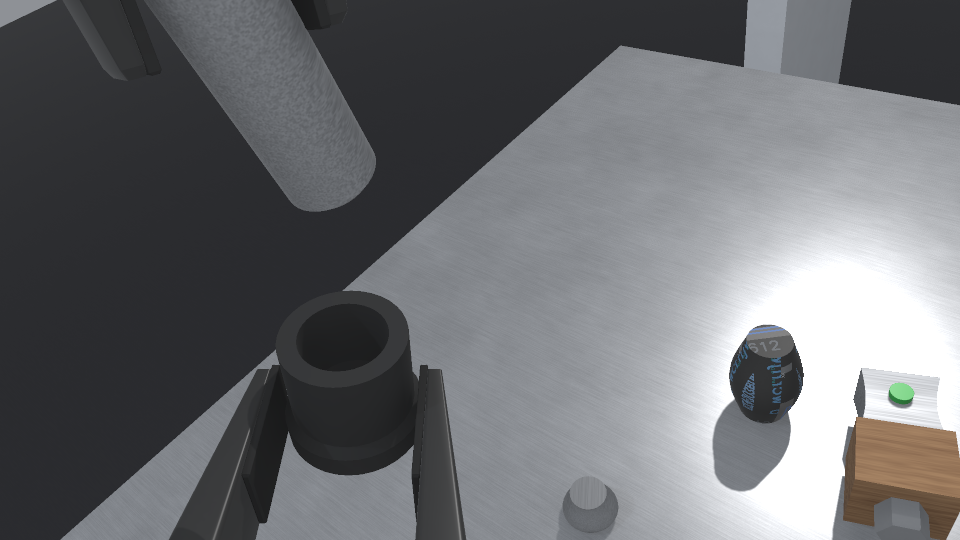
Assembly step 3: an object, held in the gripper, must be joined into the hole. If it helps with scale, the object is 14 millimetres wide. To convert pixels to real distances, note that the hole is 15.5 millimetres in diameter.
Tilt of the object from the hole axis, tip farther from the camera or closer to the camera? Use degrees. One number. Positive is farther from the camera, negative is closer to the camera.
8
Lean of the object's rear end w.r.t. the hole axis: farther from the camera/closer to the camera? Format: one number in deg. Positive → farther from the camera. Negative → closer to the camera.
-8
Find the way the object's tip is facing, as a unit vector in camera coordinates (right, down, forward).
[0.27, 0.57, 0.78]
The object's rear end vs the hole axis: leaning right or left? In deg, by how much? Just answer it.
18 deg left
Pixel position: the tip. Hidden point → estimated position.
(334, 180)
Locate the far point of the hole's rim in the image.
(337, 304)
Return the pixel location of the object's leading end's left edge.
(300, 194)
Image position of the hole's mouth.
(342, 336)
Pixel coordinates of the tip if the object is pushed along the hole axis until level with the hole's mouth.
(356, 319)
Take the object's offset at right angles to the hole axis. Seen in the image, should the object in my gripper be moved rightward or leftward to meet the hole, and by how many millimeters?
Leftward, 2.8 mm
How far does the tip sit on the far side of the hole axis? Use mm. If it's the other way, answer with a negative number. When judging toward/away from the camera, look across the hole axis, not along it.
3.3
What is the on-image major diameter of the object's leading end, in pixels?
76
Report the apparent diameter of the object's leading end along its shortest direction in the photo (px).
49
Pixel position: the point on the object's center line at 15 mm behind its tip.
(286, 104)
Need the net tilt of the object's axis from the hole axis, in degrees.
20
